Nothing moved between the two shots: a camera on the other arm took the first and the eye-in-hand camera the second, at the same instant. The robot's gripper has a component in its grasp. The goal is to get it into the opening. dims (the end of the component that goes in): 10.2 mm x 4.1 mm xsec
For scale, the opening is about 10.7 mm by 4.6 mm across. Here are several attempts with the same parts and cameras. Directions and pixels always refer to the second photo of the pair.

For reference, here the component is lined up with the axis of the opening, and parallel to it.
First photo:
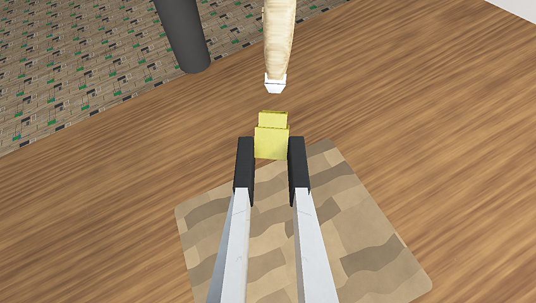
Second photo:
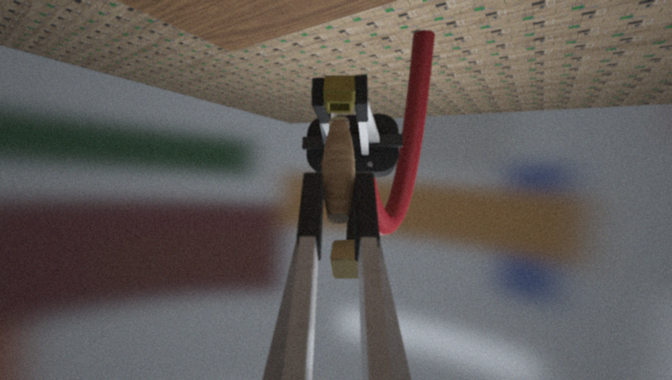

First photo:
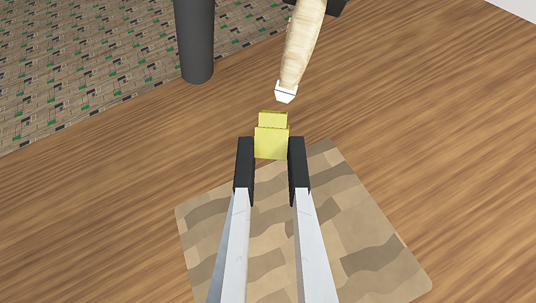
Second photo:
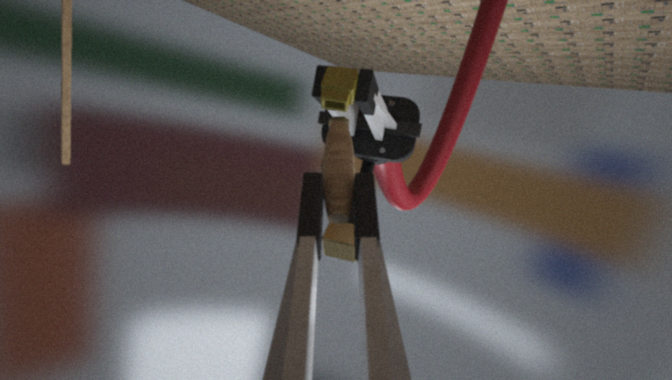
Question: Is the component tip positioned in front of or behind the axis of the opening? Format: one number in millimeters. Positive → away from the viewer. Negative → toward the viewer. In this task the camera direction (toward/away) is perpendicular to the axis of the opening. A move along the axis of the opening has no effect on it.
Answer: 2

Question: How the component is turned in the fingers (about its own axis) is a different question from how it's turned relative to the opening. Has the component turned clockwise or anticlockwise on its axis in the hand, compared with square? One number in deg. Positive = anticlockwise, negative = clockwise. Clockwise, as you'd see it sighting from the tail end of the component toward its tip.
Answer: 0

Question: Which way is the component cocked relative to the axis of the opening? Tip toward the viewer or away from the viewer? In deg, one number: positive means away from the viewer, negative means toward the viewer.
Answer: 12
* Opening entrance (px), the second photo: (333,105)
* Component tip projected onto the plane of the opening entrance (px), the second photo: (341,110)
